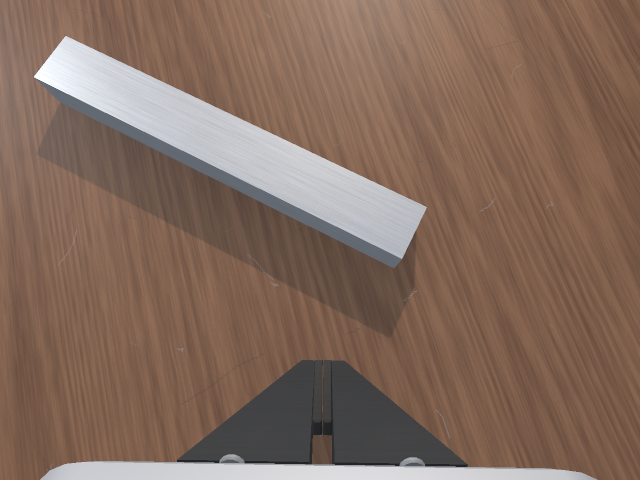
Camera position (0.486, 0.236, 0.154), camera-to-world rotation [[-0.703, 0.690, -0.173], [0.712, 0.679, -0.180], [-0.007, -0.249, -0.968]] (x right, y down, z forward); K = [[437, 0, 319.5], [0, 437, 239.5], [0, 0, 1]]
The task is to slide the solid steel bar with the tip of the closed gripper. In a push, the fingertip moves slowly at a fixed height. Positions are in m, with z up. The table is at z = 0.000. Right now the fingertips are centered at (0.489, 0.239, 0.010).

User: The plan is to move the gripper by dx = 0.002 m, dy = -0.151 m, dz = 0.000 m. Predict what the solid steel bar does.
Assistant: It slides along with almost no turn.
